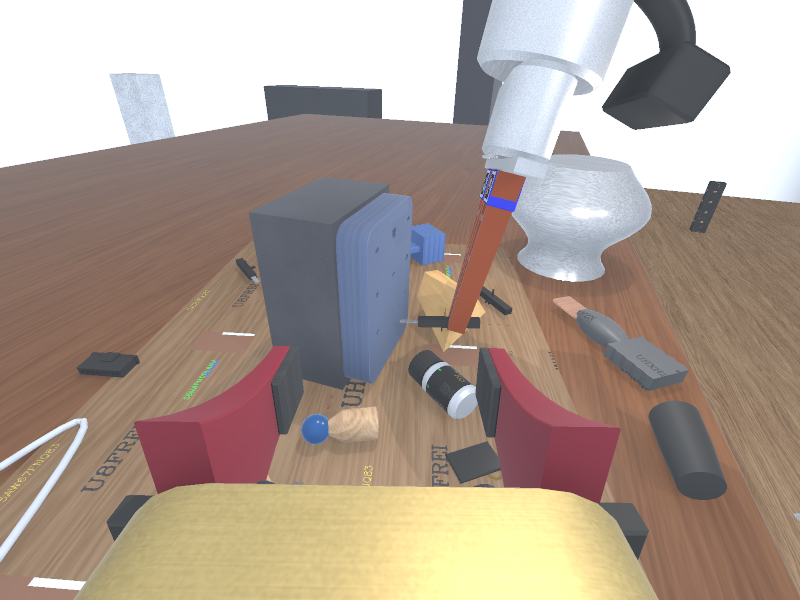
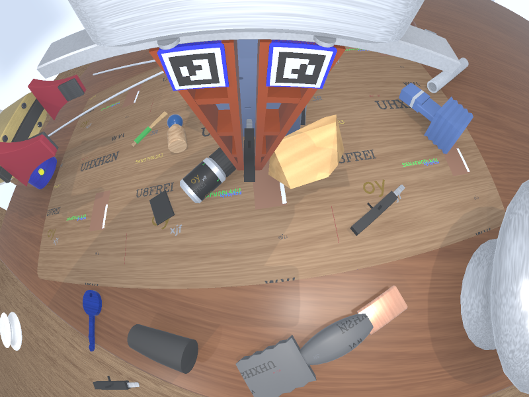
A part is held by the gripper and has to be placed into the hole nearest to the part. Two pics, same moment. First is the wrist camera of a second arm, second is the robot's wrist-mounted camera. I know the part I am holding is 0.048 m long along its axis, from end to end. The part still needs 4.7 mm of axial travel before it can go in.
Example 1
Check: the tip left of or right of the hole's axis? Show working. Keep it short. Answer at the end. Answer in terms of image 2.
Tip at [249, 119], hole at [247, 107]
Gap along the axis ≈ 4.7 mm
Pushed straight in, it lands at [250, 114]
Its miss has a component of 4.3 px right
Scale that way ≈ 1.48 px/mm
Offset = 4.3 / 1.48 = 2.9 mm
=> Right

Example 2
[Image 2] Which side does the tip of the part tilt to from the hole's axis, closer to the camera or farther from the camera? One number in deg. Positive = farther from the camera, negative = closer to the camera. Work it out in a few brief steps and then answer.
If it were straight, the part would be seen about 50° from end-on
It's seen about 42° from end-on
Its tail end leans 50 - 42 = 8° closer to the camera, so its tip points farther from the camera
=> 8

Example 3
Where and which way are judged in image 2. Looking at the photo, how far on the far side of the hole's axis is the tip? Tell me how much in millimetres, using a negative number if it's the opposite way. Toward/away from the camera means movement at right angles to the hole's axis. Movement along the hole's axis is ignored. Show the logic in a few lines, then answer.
Image 2: tip at [249, 119], hole at [247, 107]
Image 1: tip at [400, 320], hole at [392, 310]
Let g be the gap along the axis, d the offset away from image 2's camera, and s the offset to the right in image 2
s ≈ 2.9 mm
In image 2 it looks 7.4 mm out along the axis: 0.73 g + 0.68 d - 0.01 s = 7.4
In image 1 it looks 5.2 mm across the axis (down is positive): 0.98 d - 0.2 s = 5.2
Solving: g = 4.7 mm, d = 5.9 mm
=> 5.9

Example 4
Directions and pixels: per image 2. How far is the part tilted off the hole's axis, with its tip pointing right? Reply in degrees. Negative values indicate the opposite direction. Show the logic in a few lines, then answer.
Tip at [249, 119]
30 mm back along its center line: [249, 153]
If it were straight, that would be at [239, 156]
The difference has a component of 8.6 px right
At about 1.67 px/mm, that's 8.6 / 1.67 = 5.1 mm
Its tail end leans asin(5.1 / 30) = 10° that way, so its tip points left
=> -10
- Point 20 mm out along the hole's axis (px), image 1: [424, 317]
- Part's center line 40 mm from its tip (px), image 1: [465, 322]
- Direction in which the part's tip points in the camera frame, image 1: [-0.99, -0.02, 0.12]
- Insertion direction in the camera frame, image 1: [-0.95, -0.18, 0.26]
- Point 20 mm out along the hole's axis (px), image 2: [241, 130]
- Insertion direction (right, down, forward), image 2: [0.17, -0.90, 0.40]
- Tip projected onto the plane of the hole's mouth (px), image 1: [392, 319]
